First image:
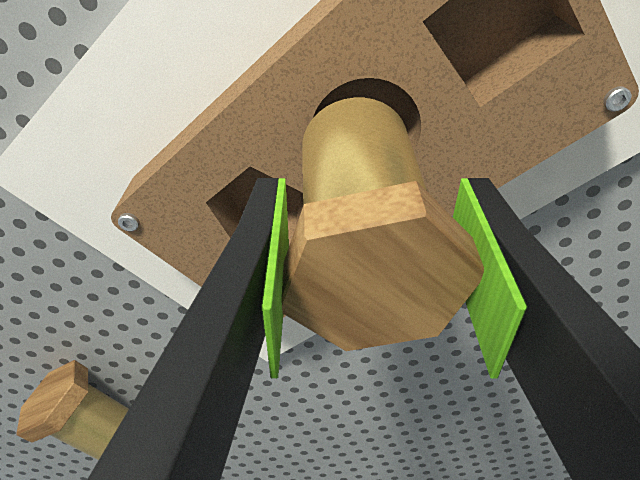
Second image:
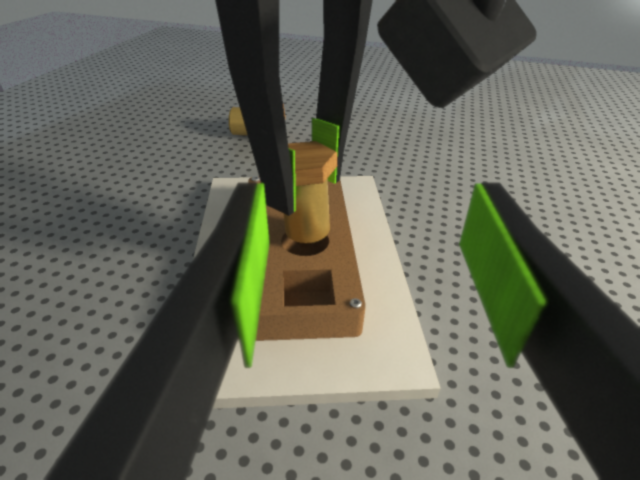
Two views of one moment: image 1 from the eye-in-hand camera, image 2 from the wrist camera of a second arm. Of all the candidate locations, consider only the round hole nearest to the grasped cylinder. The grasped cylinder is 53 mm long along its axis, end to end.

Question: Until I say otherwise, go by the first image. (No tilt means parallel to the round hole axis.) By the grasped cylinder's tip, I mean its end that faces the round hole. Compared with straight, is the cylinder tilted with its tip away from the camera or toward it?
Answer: It's tilted with its tip toward the camera.

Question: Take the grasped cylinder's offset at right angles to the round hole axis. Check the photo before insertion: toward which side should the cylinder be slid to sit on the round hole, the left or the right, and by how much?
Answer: The right, 3 mm

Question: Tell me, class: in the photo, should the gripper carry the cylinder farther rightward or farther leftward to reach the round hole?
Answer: It should carry it farther rightward.

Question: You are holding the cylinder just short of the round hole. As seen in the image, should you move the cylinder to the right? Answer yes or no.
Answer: Yes
